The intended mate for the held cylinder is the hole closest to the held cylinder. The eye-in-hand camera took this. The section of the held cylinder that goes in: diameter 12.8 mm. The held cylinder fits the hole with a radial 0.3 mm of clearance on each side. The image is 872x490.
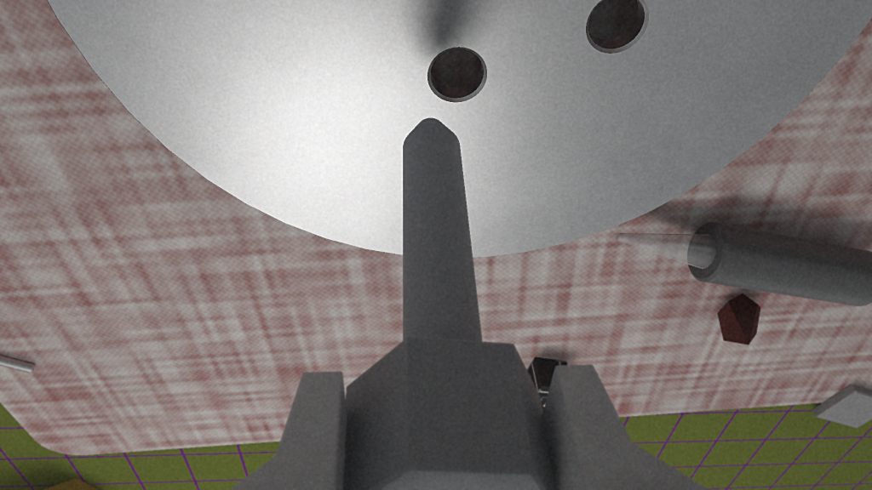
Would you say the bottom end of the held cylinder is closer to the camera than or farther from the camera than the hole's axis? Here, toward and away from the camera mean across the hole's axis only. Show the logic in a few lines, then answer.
Tip at (430, 129), hole at (457, 75)
Gap along the axis ≈ 17.6 mm
Pushed straight in, it lands at (426, 91)
Its miss has a component of 11.5 px farther from the camera
Scale that way ≈ 3.63 px/mm
Offset = 11.5 / 3.63 = 3.2 mm
=> farther
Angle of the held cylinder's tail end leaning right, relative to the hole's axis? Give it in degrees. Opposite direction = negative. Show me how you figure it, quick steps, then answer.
Tip at (430, 129)
50 mm back along its center line: (439, 292)
If it were straight, that would be at (445, 285)
The difference has a component of 6.7 px left
At about 5.78 px/mm, that's 6.7 / 5.78 = 1.2 mm
Its tail end leans asin(1.2 / 50) = 1° that way, so its tip points right
=> -1
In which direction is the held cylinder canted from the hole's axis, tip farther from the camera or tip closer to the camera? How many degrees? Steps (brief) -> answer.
If it were straight, the held cylinder would be seen about 32° from end-on
It's seen about 34° from end-on
Its tail end leans 34 - 32 = 2° farther from the camera, so its tip points closer to the camera
=> 2° closer
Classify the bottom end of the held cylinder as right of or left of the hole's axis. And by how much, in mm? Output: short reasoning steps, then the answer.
Tip at (430, 129), hole at (457, 75)
Gap along the axis ≈ 17.6 mm
Pushed straight in, it lands at (426, 91)
Its miss has a component of 32.5 px left
Scale that way ≈ 4.0 px/mm
Offset = 32.5 / 4.0 = 8.1 mm
=> 8.1 mm left
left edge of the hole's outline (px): (430, 79)
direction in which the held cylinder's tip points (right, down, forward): [-0.04, -0.70, 0.71]
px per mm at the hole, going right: 4.0
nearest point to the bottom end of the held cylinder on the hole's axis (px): (463, 112)
